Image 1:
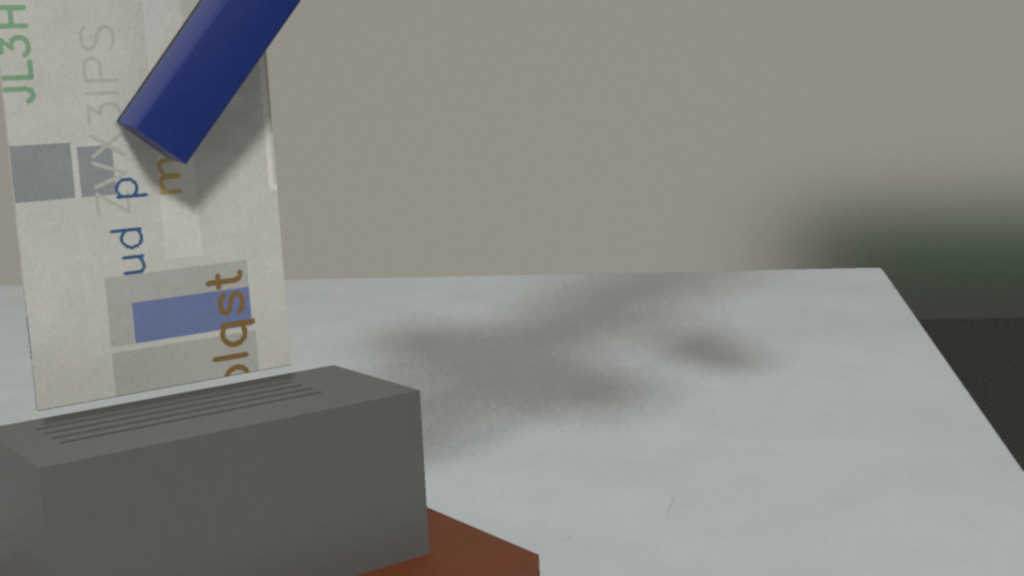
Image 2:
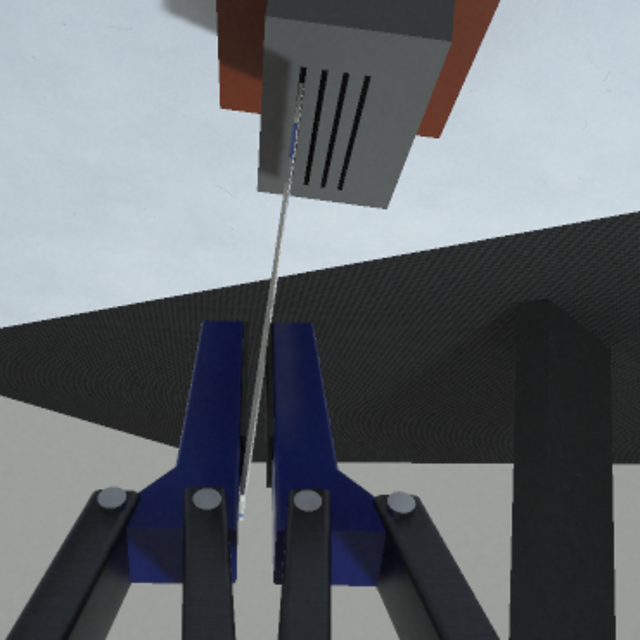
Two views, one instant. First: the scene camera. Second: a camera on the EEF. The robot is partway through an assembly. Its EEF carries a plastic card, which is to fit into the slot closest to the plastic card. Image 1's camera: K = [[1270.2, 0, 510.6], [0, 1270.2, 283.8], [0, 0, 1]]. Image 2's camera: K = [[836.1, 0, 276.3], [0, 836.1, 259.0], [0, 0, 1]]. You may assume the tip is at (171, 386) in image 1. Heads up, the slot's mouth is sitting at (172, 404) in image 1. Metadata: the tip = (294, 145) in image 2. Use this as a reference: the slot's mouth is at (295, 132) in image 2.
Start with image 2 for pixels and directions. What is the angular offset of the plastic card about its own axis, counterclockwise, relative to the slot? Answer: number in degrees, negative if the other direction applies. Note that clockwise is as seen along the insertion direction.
0

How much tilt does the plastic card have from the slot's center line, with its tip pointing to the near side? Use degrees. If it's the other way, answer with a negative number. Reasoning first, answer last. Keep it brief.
Tip at (294, 145)
50 mm back along its center line: (265, 341)
If it were straight, that would be at (266, 341)
The difference has a component of 0.2 px to the far side
At about 1.28 px/mm, that's 0.2 / 1.28 = 0.2 mm
Its tail end leans asin(0.2 / 50) = 0° that way
=> 0

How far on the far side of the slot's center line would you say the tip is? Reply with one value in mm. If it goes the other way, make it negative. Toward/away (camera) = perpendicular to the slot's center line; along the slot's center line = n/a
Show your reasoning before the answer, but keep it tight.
Image 2: tip at (294, 145), slot at (295, 132)
Image 1: tip at (171, 386), slot at (172, 404)
Let g be the gap along the axis, d the offset away from image 2's camera, and s the offset to the right in image 2
s ≈ 0.1 mm
In image 2 it looks 3.1 mm out along the axis: 0.86 g + 0.51 d = 3.1
In image 1 it looks 0.1 mm across the axis (right is positive): -0.94 d + 0.34 s = 0.1
Solving: g = 3.6 mm, d = -0.1 mm
=> -0.1

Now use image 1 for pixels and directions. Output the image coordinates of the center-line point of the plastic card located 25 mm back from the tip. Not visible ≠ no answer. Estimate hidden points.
(160, 266)

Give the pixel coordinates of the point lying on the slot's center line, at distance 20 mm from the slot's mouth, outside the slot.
(163, 308)

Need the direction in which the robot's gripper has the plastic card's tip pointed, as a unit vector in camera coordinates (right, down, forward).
[0.05, 0.99, 0.15]

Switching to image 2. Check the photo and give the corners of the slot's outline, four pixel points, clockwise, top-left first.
(300, 69), (306, 70), (291, 181), (286, 180)

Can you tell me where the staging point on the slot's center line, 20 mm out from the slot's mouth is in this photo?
(285, 205)

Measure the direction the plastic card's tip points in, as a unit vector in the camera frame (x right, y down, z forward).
[0.13, -0.92, 0.37]

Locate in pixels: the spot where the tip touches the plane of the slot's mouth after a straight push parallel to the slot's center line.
(296, 131)

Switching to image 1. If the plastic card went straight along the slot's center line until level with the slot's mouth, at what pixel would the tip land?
(172, 404)

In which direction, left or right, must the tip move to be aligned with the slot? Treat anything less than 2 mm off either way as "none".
none
